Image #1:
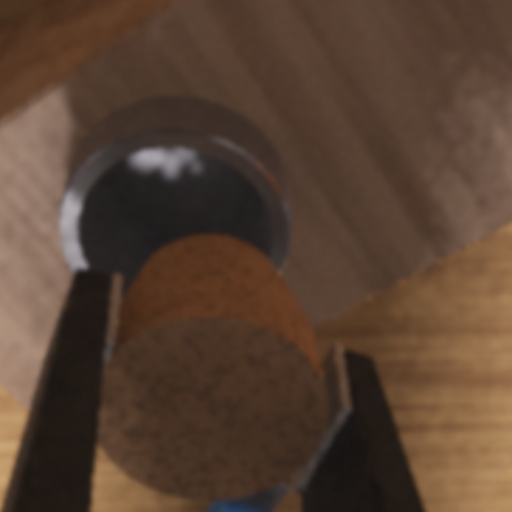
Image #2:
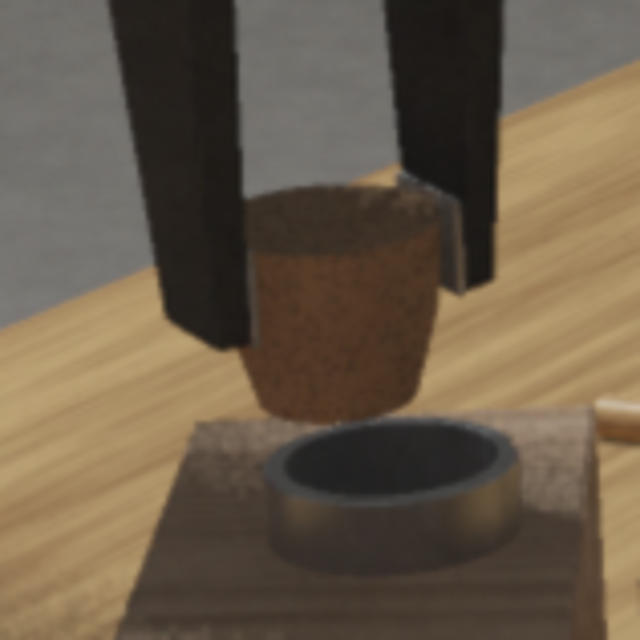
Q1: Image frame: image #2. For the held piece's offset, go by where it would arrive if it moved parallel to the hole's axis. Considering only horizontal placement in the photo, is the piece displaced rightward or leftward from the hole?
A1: It's displaced leftward.
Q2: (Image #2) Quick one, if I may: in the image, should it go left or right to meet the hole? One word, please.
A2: right
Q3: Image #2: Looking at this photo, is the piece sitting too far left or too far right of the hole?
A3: It's sitting too far left.
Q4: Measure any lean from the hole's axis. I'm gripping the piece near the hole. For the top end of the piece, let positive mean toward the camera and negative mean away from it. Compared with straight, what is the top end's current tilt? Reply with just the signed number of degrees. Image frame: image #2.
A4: 2
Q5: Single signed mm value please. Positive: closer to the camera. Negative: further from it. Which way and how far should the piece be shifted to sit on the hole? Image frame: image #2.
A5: -1.7
